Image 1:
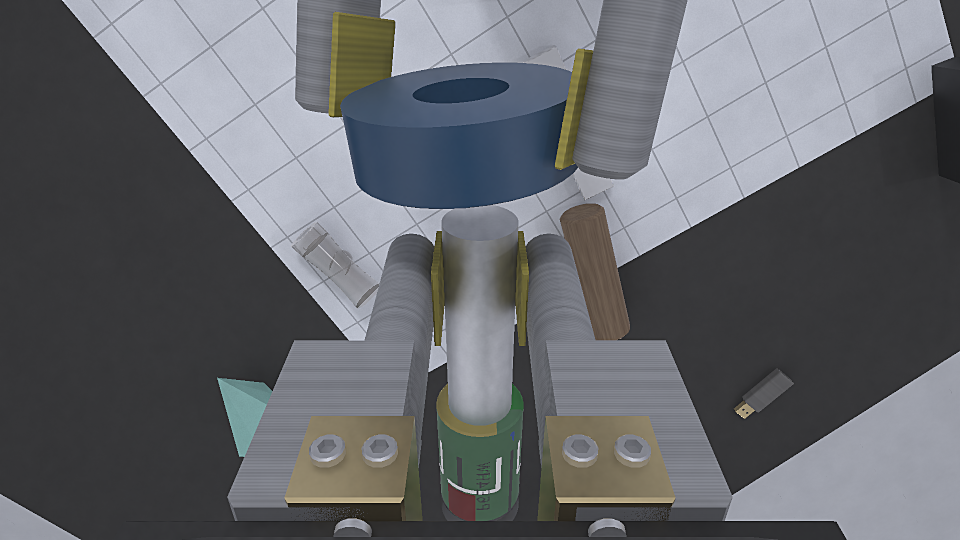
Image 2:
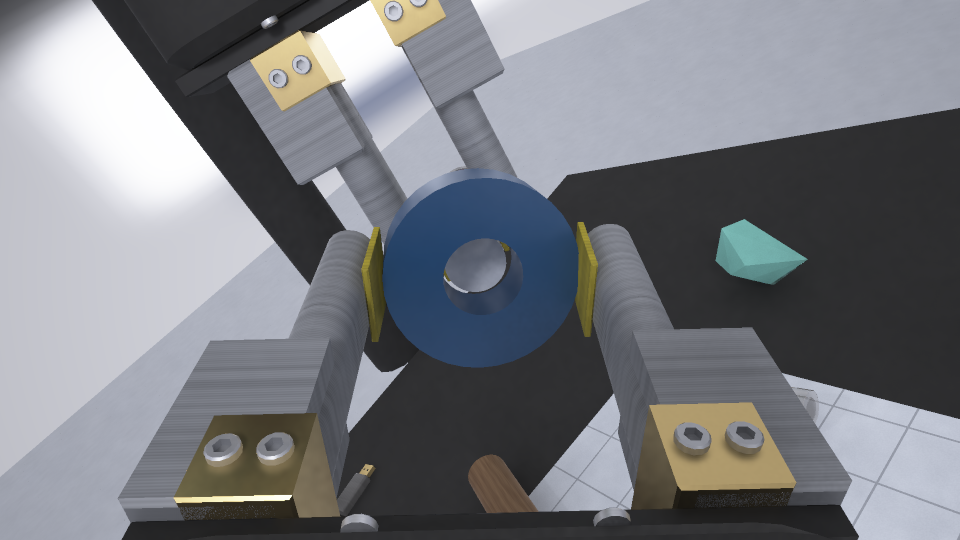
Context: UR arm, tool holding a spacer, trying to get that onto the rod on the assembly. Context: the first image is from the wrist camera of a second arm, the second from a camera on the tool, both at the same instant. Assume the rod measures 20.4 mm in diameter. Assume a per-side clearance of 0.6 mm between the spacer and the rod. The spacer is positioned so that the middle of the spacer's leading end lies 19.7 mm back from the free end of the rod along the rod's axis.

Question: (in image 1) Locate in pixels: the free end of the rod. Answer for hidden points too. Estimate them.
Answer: (479, 221)

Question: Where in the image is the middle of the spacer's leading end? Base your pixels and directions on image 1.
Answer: (468, 161)

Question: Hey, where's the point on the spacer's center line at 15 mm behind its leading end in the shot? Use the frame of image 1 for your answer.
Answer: (461, 97)

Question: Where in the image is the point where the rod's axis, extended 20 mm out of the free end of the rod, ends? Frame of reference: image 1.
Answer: (479, 149)

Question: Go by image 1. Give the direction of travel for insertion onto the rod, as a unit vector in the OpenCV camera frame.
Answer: [0.00, 0.84, 0.54]

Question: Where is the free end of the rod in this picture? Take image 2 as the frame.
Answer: (475, 262)

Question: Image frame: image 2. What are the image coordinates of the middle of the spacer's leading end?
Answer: (475, 259)

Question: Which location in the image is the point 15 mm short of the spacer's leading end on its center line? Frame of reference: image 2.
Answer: (482, 275)

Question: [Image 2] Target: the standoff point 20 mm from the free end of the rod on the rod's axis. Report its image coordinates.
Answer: (477, 283)

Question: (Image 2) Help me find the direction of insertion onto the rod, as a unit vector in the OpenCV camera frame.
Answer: [-0.04, -0.31, 0.95]

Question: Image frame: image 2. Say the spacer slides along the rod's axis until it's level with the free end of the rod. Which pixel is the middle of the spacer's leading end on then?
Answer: (472, 241)

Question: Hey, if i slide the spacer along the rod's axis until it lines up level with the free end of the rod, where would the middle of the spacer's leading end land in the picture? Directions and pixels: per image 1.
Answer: (469, 234)

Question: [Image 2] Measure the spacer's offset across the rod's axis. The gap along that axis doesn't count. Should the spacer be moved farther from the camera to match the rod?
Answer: Yes

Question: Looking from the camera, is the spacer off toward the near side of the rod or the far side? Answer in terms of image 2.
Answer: Near side

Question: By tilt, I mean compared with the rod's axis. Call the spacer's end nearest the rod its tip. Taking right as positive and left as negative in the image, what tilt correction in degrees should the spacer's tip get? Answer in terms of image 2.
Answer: 6°

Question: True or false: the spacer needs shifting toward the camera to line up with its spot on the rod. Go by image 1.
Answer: False

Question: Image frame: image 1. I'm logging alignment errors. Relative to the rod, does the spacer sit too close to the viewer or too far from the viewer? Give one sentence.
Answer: It sits too close to the viewer.
